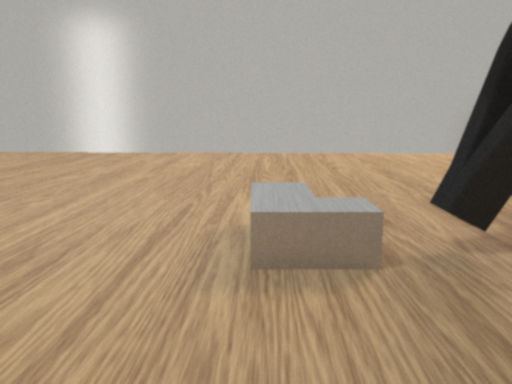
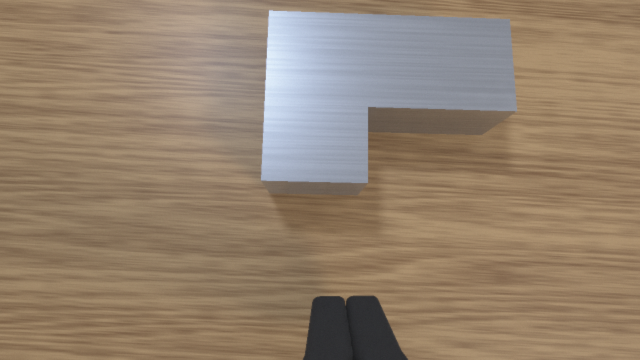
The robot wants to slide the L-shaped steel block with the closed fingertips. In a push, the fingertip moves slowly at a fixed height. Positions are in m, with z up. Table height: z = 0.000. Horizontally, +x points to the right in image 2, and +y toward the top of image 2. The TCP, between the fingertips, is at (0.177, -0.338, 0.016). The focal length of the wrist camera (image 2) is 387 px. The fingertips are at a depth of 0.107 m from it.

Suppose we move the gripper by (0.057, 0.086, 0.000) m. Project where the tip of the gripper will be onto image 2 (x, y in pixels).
(519, 45)

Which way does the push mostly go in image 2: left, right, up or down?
up

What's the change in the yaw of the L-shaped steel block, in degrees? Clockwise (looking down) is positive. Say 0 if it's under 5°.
-32
